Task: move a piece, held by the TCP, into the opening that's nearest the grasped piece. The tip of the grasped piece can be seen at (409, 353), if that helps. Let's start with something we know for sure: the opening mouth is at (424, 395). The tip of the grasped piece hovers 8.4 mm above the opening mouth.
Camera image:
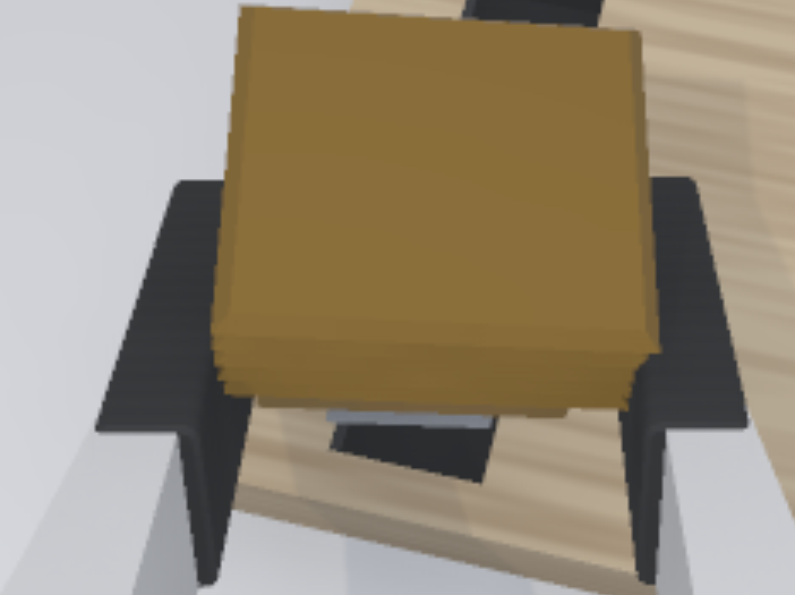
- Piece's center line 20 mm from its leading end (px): (423, 270)
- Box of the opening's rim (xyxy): [328, 311, 518, 484]
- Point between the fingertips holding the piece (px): (437, 250)
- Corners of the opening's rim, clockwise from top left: (370, 311), (518, 342), (482, 484), (328, 449)
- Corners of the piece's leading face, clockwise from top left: (337, 282), (484, 289), (484, 427), (330, 421)
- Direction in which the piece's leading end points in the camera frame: [-0.12, 0.47, 0.87]
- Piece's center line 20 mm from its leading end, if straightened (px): (399, 266)
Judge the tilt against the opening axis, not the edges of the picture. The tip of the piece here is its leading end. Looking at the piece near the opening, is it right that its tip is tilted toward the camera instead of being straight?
No
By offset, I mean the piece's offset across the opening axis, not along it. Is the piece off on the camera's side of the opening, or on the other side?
the other side
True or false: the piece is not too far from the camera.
False
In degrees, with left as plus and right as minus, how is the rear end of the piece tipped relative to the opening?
-7°
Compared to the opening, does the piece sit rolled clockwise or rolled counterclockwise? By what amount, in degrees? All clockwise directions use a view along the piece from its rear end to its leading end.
14 degrees counterclockwise
